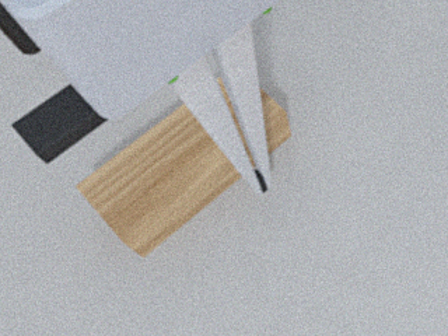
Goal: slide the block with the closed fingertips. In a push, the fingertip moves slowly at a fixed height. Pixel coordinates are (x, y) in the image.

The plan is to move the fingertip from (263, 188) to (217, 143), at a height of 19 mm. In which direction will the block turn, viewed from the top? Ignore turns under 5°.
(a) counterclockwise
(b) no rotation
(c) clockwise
a
